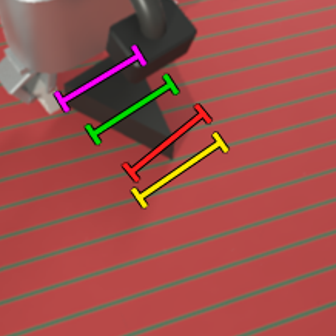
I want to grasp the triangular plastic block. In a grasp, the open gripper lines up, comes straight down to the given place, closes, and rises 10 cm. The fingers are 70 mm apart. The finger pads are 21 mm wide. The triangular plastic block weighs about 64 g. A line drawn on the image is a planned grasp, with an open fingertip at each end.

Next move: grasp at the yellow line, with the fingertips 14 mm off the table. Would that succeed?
No.
